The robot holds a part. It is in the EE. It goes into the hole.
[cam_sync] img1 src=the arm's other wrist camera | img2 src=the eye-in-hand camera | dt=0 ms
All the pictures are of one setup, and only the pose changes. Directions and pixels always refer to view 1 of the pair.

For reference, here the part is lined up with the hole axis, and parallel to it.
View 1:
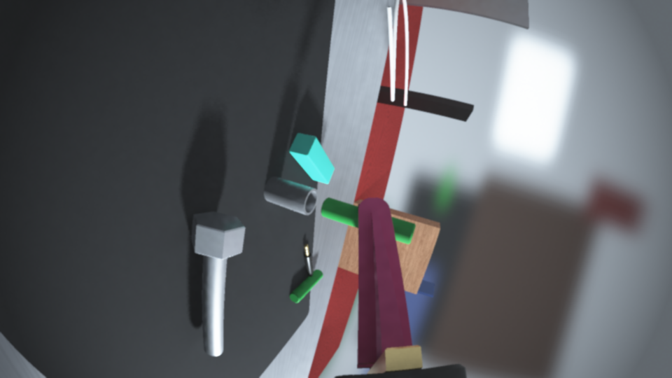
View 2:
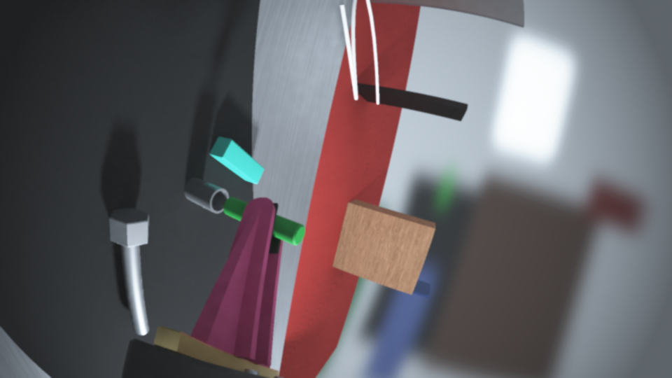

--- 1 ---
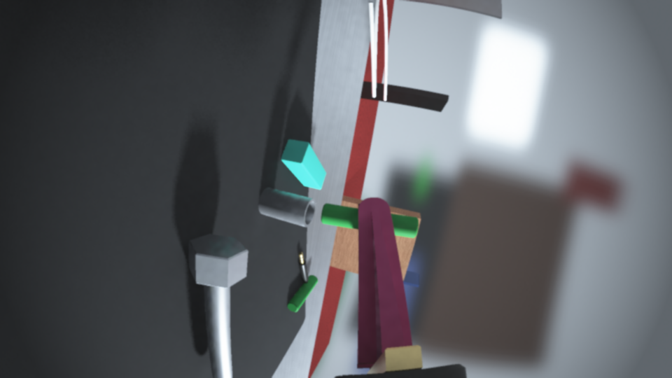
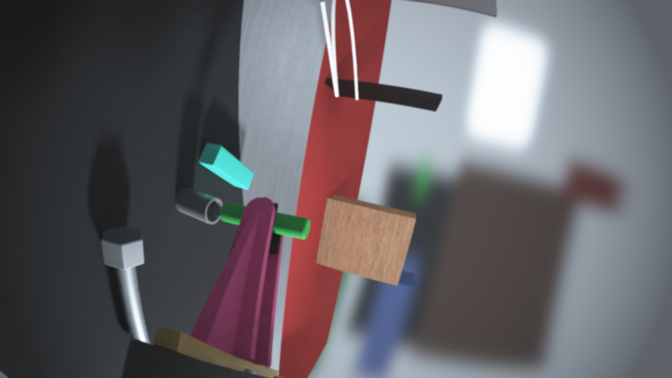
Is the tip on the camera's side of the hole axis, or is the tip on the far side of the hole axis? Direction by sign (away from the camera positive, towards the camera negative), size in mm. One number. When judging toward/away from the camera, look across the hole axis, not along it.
1.1
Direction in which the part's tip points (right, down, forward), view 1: [-0.98, -0.15, 0.15]
